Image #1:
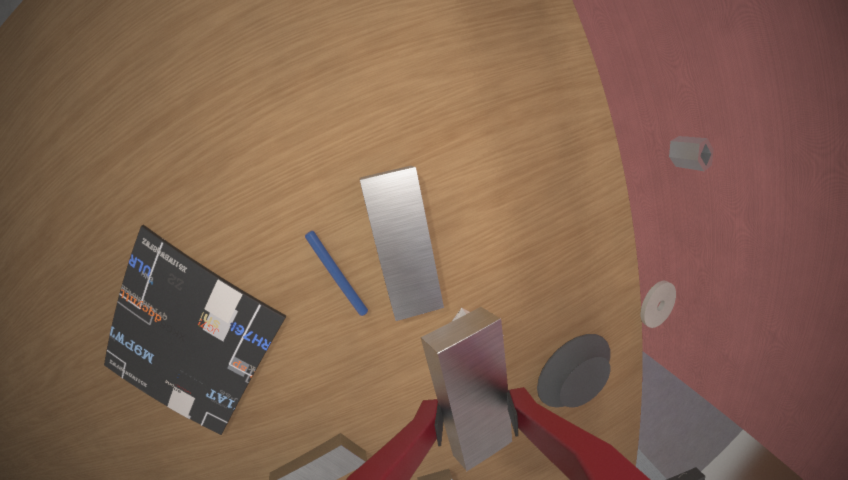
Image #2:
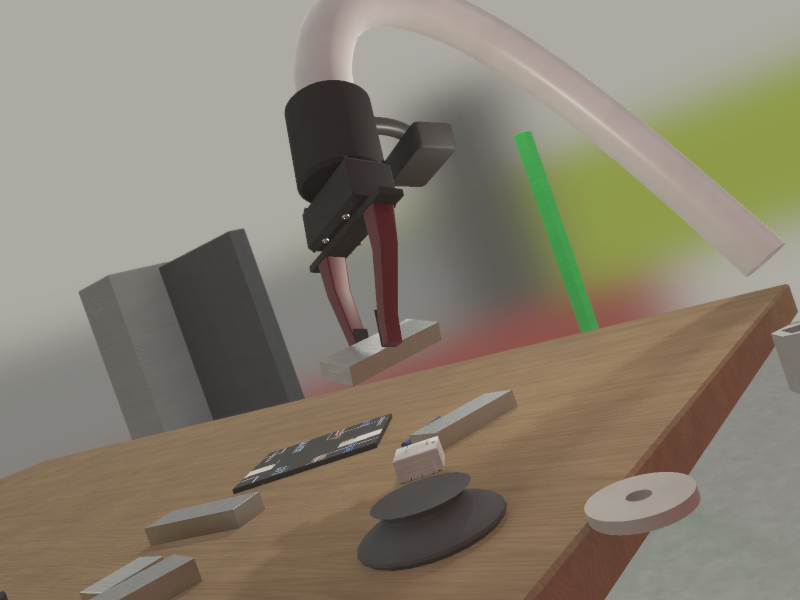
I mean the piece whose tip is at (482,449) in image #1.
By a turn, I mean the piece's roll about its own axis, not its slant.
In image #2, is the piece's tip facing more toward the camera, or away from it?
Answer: toward
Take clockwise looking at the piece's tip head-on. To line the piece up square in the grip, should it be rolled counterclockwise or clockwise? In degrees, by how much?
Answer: counterclockwise, 31 deg
